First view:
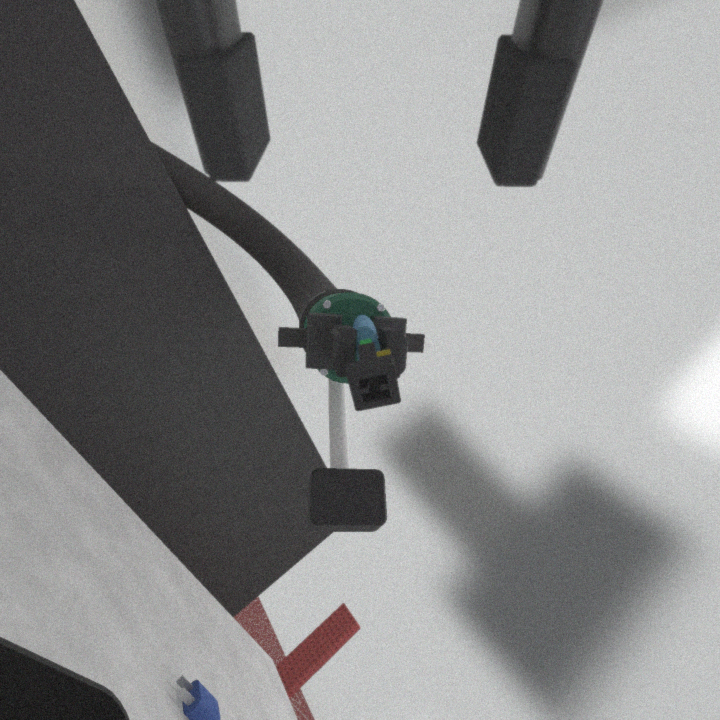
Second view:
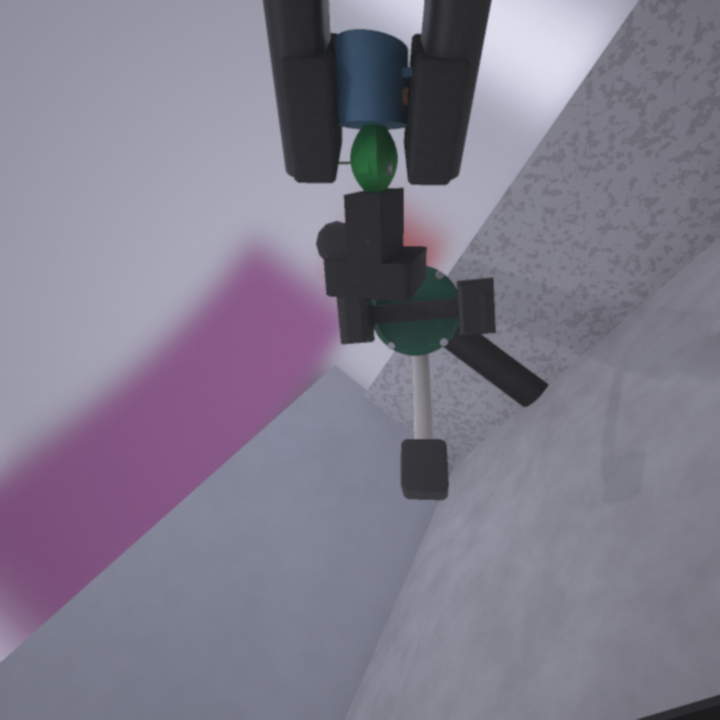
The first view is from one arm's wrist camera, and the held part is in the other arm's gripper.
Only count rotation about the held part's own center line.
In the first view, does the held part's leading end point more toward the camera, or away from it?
Toward

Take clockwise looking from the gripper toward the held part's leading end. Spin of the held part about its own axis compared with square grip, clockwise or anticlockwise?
Clockwise

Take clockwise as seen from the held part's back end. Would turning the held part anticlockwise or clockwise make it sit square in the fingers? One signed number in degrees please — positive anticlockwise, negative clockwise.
18
